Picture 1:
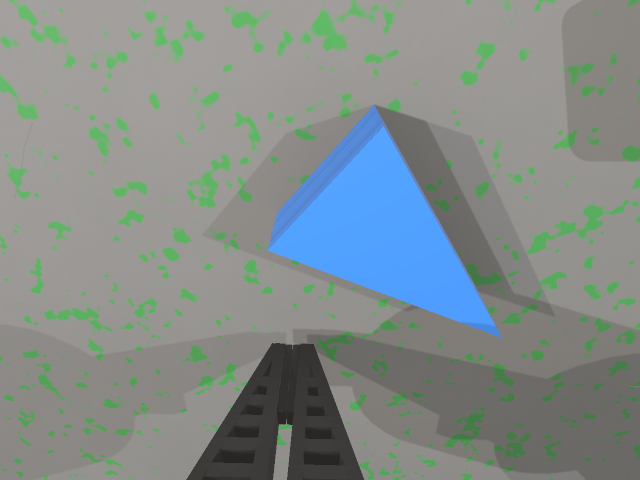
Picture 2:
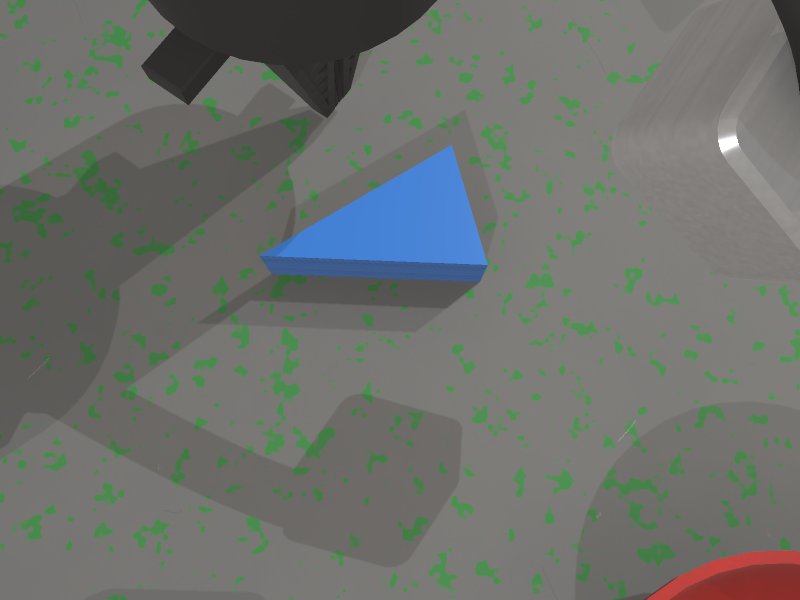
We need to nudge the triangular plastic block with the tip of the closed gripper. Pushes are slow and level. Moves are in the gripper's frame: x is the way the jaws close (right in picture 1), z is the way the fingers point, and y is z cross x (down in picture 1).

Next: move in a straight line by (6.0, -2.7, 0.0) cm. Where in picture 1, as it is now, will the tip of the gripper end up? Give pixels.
(499, 285)

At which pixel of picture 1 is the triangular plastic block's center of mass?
(384, 227)

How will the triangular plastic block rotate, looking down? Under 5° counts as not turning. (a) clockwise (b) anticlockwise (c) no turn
b
